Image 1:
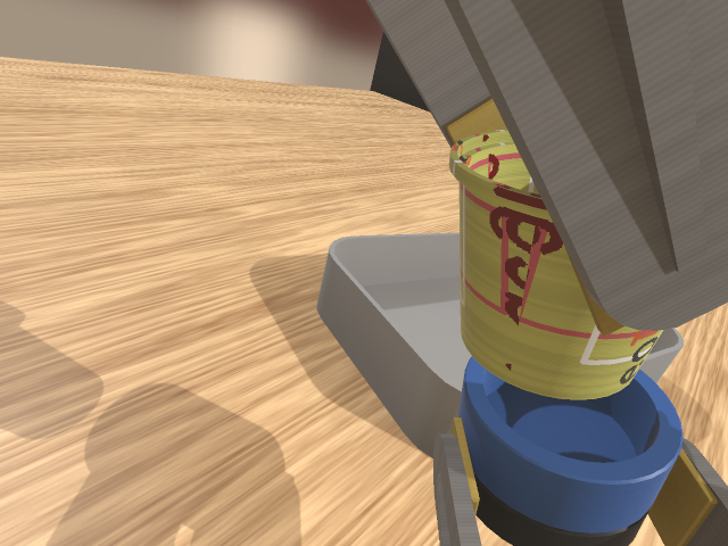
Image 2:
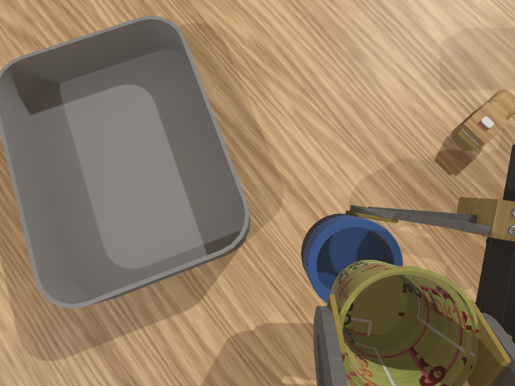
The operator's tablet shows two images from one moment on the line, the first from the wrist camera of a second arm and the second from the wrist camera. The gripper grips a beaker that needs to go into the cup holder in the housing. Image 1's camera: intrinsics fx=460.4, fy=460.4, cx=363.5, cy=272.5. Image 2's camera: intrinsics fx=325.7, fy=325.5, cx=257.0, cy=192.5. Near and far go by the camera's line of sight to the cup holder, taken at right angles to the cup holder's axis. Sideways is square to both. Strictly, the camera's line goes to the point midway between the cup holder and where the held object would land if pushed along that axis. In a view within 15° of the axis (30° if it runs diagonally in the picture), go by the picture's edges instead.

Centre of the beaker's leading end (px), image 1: [544, 338]
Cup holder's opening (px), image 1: [566, 392]
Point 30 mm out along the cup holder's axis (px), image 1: [608, 260]
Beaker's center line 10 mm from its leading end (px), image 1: [556, 291]
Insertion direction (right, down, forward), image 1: [-0.01, 0.87, 0.50]
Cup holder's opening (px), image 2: [355, 265]
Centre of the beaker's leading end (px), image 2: [369, 298]
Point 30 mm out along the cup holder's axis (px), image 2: [380, 287]
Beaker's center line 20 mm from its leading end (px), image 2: [390, 320]
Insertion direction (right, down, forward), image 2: [0.02, -0.02, 1.00]
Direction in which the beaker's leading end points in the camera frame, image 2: [0.02, -0.02, 1.00]
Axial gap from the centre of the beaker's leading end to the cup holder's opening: 15.3 mm
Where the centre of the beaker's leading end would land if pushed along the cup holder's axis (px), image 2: [357, 286]
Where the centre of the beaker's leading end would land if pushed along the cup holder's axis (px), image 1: [528, 401]

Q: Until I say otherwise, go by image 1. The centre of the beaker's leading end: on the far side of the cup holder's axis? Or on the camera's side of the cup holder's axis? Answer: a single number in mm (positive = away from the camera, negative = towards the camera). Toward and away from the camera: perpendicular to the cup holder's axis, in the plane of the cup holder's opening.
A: -6.2
